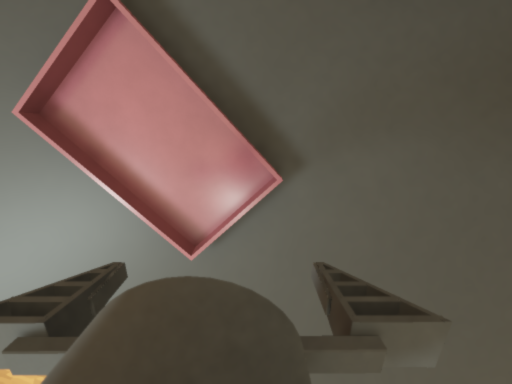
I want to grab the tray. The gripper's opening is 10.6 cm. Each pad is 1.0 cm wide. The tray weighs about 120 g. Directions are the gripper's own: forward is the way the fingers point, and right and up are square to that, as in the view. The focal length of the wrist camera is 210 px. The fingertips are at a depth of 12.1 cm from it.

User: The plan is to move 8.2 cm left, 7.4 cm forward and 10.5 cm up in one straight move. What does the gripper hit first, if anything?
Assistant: Nothing

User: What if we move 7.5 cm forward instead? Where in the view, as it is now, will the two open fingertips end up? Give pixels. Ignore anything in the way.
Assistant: (173, 215) and (290, 216)

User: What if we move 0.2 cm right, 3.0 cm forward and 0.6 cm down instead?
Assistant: (154, 249) and (302, 249)
